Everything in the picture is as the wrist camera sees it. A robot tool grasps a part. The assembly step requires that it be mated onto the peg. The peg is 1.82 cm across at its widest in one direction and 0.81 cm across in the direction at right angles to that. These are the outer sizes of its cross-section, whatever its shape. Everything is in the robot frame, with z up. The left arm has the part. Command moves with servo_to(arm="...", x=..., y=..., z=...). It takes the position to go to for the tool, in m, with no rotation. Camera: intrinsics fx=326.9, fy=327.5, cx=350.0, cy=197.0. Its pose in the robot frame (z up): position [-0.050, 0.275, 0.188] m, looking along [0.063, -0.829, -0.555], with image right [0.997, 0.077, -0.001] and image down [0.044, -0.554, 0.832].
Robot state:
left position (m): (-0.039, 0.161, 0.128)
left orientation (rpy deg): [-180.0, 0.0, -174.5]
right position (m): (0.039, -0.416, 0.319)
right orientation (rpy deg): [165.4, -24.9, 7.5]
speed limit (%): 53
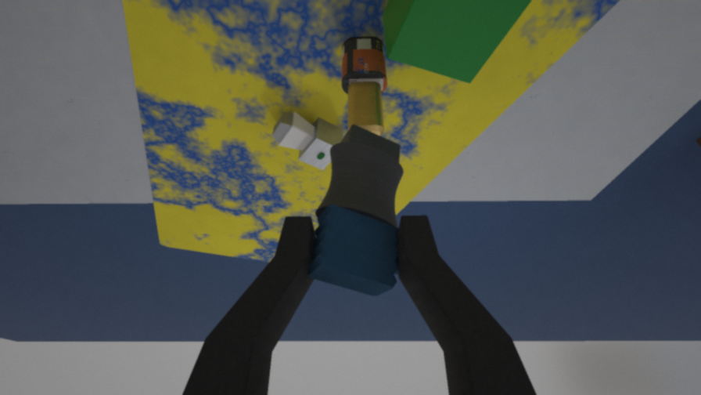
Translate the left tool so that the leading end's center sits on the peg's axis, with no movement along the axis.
servo_to(arm="left", x=-0.040, y=0.158, z=0.128)
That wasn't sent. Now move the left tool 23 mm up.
servo_to(arm="left", x=-0.039, y=0.161, z=0.151)
